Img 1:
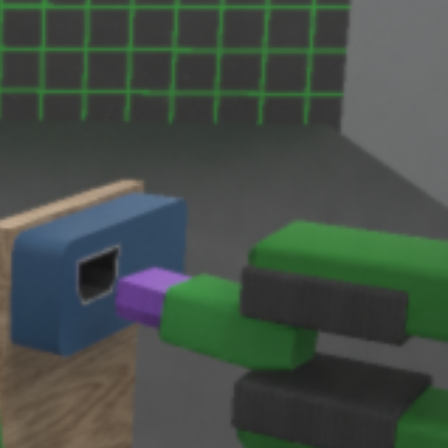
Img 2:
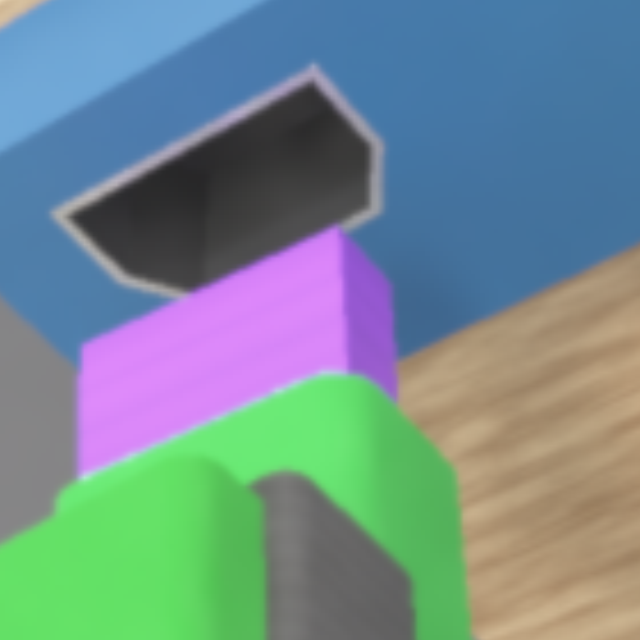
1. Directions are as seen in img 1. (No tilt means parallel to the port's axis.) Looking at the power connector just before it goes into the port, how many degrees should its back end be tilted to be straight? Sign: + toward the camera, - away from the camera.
+2°

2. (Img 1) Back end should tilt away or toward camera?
toward

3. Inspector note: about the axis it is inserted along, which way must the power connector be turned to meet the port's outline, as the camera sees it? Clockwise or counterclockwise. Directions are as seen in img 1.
counterclockwise

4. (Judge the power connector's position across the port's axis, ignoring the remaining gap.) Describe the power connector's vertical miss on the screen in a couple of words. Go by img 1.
Too far down

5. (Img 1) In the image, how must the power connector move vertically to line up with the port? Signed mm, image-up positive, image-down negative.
+2 mm

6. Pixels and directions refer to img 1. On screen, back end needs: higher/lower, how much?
Higher, 5°

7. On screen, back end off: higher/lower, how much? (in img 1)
Lower, 5°
